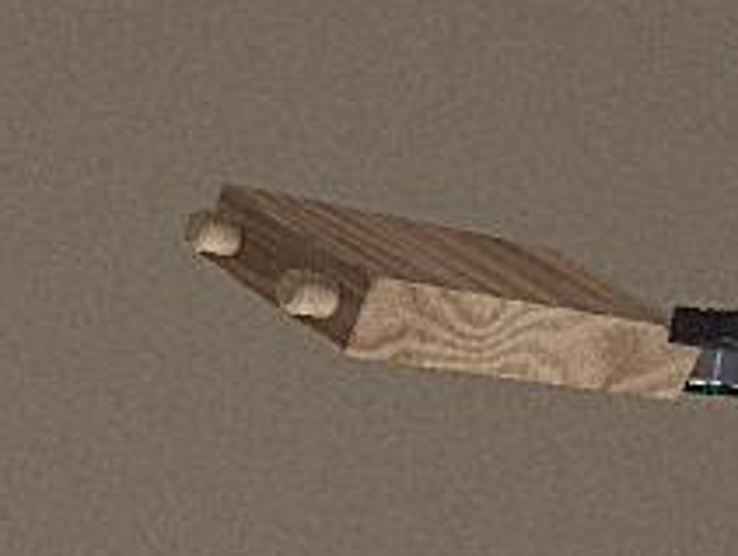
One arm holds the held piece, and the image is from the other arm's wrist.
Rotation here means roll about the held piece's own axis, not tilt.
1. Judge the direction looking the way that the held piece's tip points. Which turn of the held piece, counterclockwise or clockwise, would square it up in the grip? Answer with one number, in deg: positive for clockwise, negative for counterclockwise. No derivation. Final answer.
20
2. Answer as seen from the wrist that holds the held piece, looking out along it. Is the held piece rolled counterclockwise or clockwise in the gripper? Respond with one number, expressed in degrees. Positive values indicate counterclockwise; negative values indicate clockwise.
20
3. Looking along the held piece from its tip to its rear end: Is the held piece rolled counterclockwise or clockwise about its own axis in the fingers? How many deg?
clockwise, 20°
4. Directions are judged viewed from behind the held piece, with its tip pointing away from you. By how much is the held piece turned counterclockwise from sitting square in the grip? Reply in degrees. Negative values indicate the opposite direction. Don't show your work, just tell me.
20
